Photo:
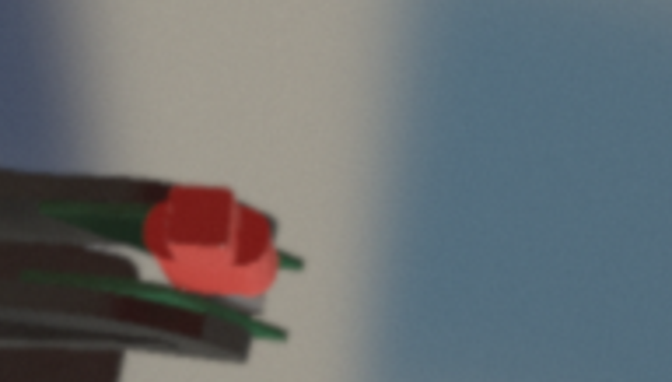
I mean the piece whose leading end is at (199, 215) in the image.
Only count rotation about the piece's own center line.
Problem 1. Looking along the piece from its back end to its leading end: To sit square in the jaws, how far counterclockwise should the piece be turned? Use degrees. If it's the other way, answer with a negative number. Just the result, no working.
+8

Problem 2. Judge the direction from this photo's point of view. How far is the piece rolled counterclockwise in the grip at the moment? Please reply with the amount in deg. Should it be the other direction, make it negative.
+8

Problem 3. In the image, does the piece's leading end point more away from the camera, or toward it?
toward

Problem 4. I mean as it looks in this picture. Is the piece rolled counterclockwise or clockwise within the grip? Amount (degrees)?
counterclockwise, 8 degrees
